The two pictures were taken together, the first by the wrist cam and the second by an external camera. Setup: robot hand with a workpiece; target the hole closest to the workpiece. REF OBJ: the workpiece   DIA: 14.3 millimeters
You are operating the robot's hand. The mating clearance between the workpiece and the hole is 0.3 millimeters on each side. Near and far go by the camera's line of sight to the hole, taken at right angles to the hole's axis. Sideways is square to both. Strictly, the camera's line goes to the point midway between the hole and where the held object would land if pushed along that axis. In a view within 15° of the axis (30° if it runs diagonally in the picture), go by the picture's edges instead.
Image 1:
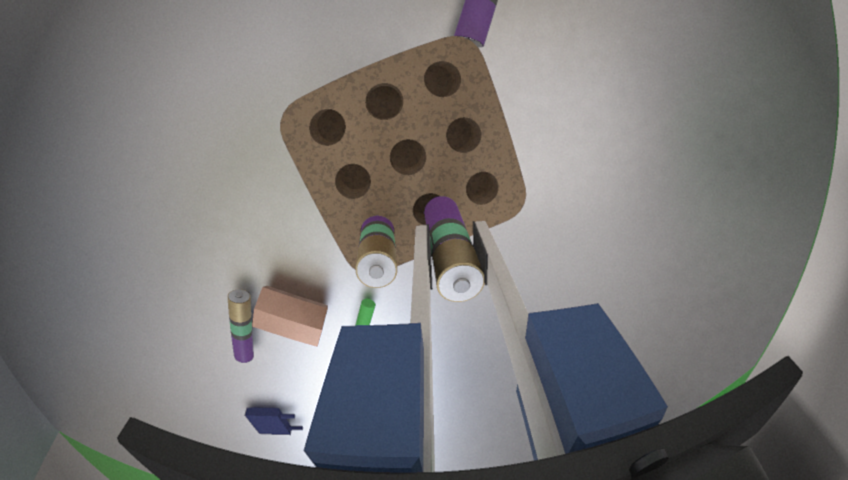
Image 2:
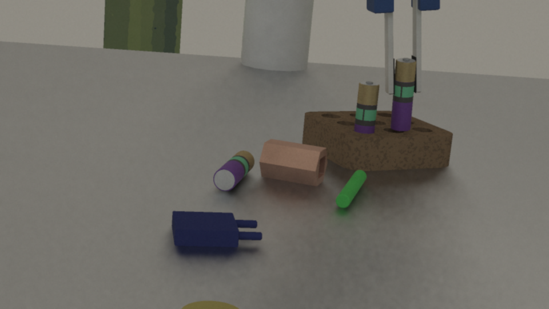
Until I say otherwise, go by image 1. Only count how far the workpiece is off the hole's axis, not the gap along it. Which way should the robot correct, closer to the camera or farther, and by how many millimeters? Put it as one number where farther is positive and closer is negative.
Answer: -2 mm
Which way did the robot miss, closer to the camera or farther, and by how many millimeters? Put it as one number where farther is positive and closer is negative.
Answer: +2 mm
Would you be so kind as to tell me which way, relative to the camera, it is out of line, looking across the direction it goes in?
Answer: Away from the camera
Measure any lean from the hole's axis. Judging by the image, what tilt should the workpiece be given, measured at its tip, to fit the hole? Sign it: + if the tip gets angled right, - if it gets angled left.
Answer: -5°
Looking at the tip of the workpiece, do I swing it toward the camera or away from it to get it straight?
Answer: Away
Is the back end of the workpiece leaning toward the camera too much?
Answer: No
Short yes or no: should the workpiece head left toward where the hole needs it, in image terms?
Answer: Yes
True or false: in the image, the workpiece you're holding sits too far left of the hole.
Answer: False
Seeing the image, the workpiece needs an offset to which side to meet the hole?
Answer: The left
